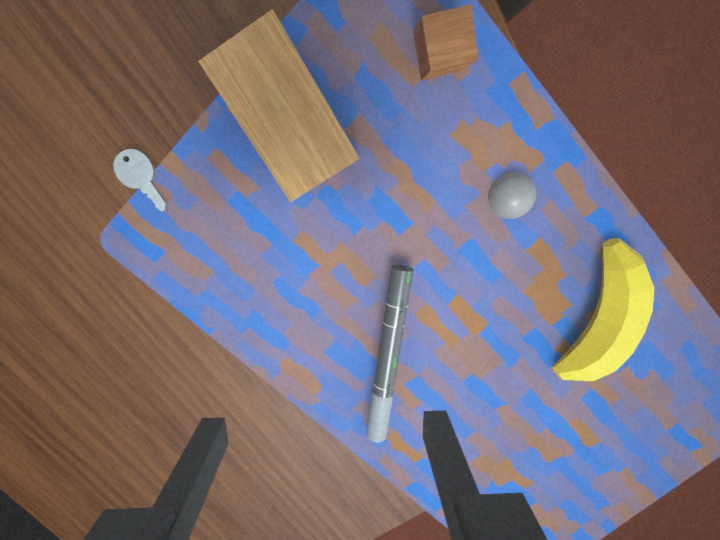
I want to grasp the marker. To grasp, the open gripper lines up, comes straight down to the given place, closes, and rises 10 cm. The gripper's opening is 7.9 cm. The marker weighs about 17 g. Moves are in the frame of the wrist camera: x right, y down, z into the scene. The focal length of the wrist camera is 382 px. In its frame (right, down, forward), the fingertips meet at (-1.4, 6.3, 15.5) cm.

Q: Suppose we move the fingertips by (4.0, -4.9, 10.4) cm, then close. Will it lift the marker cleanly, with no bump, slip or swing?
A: No
